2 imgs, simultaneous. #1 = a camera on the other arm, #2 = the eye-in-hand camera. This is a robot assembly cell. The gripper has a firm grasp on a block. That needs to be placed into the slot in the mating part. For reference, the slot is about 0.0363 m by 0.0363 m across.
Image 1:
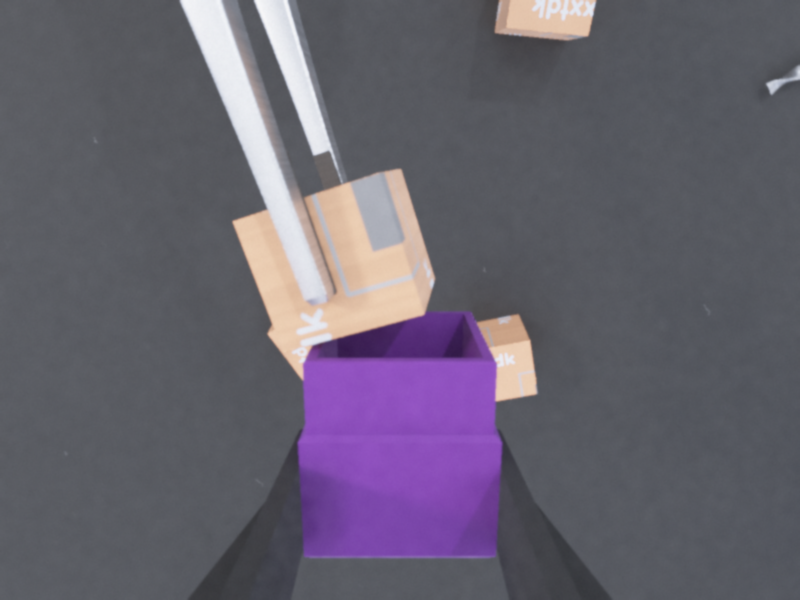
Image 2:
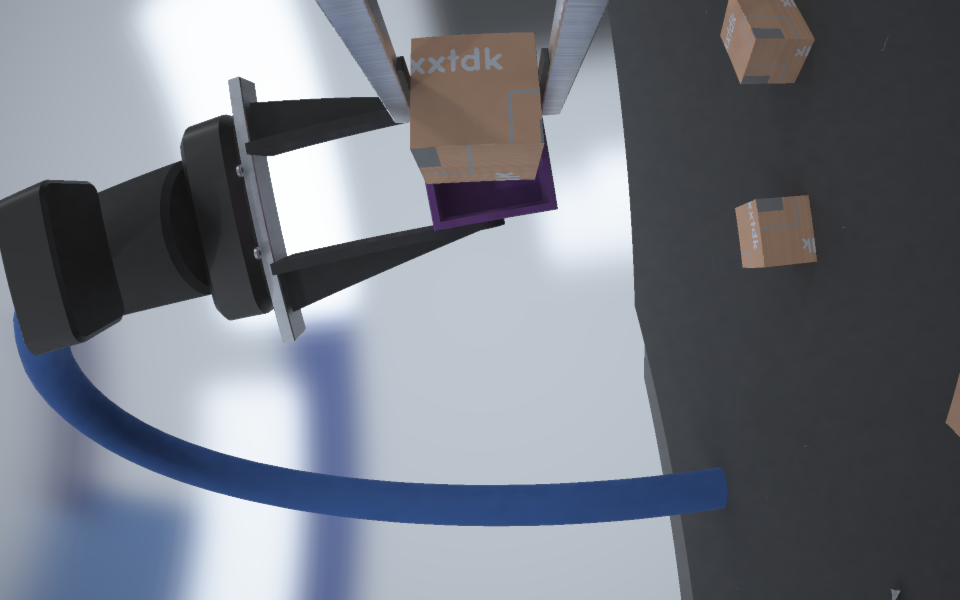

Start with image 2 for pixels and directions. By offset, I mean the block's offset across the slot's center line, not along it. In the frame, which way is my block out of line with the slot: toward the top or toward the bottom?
top
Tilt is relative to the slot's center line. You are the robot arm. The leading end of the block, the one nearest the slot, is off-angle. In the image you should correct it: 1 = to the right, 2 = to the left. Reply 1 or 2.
2
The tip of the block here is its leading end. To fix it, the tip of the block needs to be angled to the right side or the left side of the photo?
It needs to be angled to the left side.
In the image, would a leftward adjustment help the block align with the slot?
No
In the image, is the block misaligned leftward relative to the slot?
Yes
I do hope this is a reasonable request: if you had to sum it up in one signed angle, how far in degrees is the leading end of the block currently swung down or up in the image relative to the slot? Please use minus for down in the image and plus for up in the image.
-18°
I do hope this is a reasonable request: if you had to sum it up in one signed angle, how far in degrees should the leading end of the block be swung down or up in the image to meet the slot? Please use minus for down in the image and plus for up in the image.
+18°
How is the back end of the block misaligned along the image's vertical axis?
Tilted up
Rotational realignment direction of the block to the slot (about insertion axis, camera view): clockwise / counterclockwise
counterclockwise
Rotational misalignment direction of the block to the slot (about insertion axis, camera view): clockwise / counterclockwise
clockwise
